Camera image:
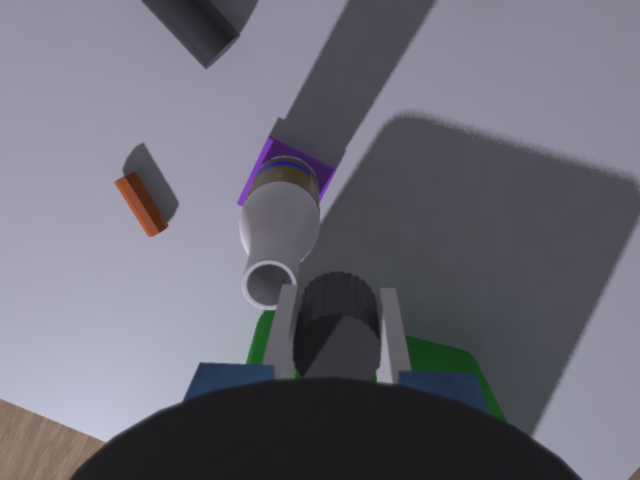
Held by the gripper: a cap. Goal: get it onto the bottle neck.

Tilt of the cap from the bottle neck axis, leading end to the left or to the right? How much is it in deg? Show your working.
Leading end at [338, 306]
20 mm back along its center line: [337, 343]
If it were straight, that would be at [341, 343]
The difference has a component of 4.9 px to the left
At about 4.1 px/mm, that's 4.9 / 4.1 = 1.2 mm
Its rear end leans asin(1.2 / 20) = 3° that way, so its leading end points to the right
So: right, 3°
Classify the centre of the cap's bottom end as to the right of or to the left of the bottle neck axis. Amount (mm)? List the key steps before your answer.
Leading end at [338, 306], bottle neck at [269, 285]
Gap along the axis ≈ 0.8 mm
Pushed straight on, it lands at [338, 305]
Its miss has a component of 69.1 px to the right
Scale that way ≈ 3.62 px/mm
Offset = 69.1 / 3.62 = 19.1 mm
So: right, 19.1 mm
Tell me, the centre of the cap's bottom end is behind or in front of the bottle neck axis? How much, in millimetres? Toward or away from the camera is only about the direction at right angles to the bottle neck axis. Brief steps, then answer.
Leading end at [338, 306], bottle neck at [269, 285]
Gap along the axis ≈ 0.8 mm
Pushed straight on, it lands at [338, 305]
Its miss has a component of 18.3 px away from the viewer
Scale that way ≈ 3.28 px/mm
Offset = 18.3 / 3.28 = 5.6 mm
So: behind, 5.6 mm
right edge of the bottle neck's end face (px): [297, 286]
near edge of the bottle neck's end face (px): [269, 259]
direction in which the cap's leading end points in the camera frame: [0.04, -0.33, 0.94]
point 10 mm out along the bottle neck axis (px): [266, 301]
